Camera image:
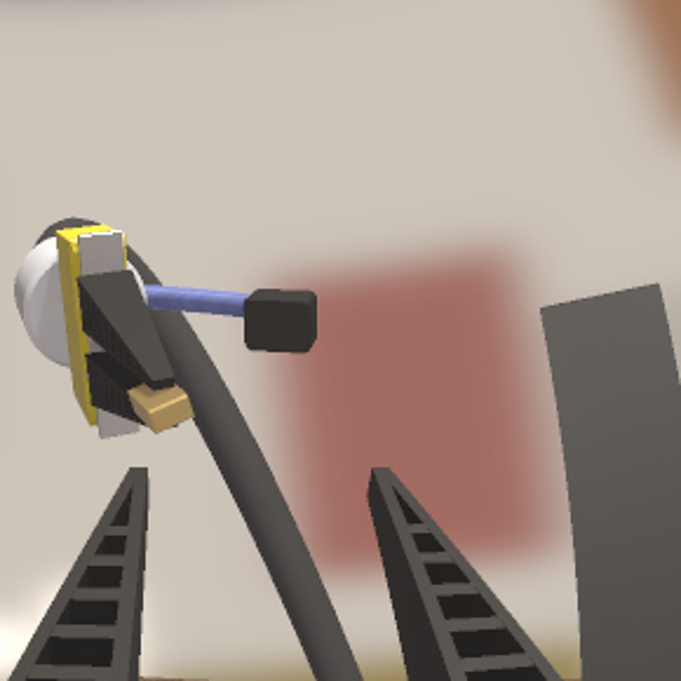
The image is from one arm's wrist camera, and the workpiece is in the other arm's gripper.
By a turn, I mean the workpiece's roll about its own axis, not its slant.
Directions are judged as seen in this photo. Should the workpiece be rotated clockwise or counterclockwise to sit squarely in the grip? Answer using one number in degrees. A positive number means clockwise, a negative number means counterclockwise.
13.9
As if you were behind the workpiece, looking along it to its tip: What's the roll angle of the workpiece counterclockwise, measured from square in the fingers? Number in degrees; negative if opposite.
-13.9
